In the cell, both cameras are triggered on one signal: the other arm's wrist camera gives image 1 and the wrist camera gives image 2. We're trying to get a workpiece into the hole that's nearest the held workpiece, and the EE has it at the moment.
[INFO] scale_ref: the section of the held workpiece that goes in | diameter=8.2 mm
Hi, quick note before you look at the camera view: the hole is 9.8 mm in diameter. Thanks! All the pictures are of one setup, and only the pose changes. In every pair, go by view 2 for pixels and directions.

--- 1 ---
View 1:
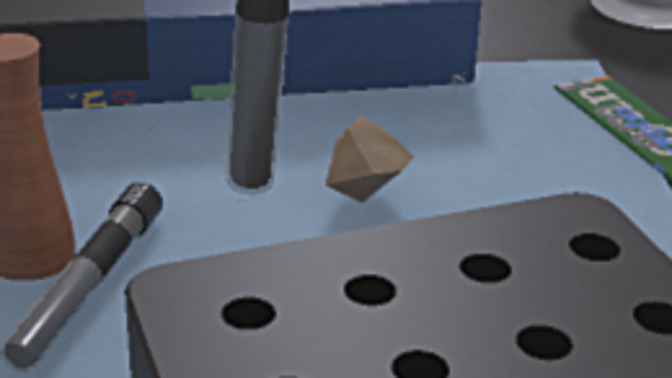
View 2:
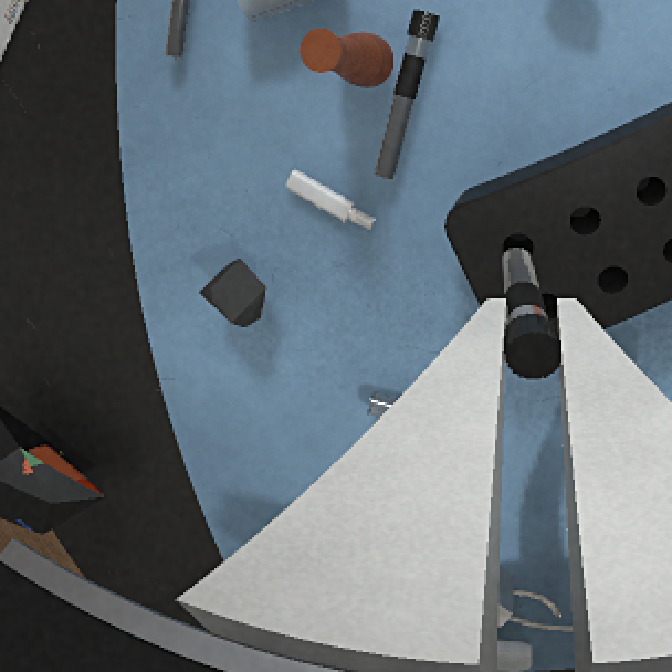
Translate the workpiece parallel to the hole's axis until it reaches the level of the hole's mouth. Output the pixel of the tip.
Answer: (518, 239)

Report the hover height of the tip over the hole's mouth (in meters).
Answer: 0.025

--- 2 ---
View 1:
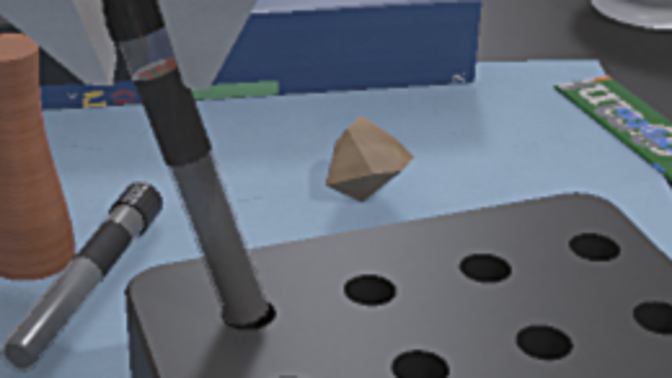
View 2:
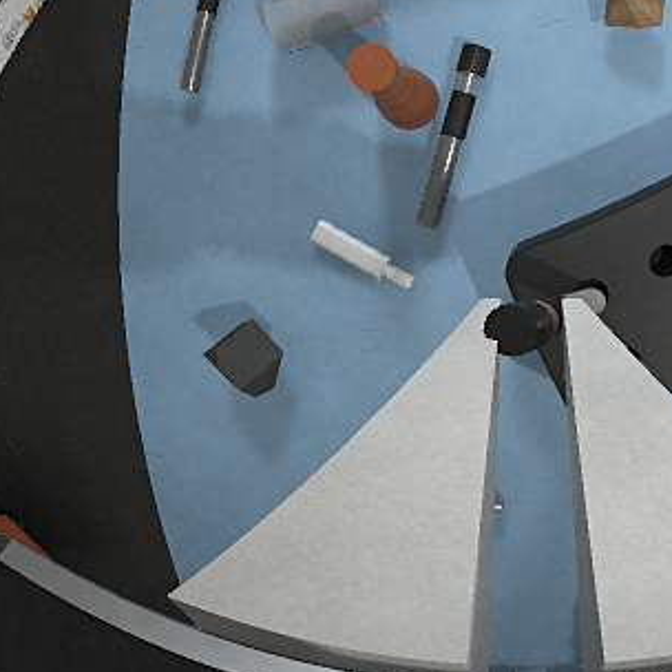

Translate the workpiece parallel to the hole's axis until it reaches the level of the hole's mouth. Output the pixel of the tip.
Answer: (590, 301)

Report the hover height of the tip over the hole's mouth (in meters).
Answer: 0.001

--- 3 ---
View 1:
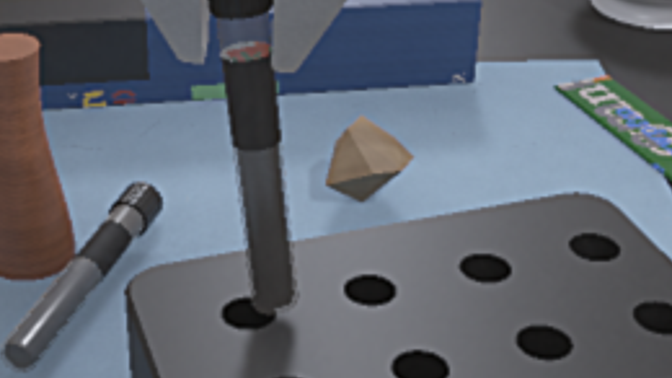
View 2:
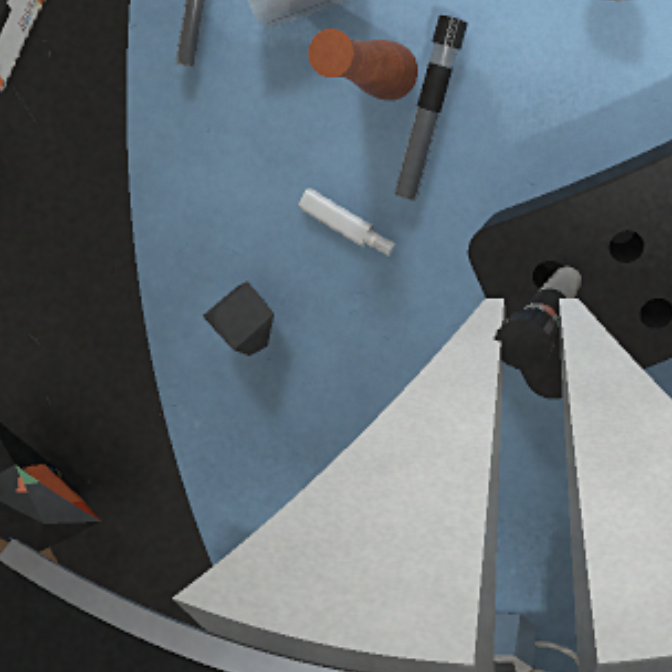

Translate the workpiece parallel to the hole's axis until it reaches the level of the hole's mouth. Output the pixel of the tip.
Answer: (567, 277)

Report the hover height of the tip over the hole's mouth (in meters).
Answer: 0.003
